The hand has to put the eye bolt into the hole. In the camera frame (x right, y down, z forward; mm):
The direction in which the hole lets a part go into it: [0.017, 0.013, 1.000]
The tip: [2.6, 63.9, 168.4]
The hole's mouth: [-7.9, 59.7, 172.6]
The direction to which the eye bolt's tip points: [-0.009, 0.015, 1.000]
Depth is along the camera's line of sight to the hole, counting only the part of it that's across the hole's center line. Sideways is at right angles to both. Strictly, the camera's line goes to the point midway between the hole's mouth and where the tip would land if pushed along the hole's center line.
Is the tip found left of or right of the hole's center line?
right

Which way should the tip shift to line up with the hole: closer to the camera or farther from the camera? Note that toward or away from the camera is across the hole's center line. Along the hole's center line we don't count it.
closer

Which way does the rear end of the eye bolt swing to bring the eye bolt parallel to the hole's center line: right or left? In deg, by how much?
1 degree left
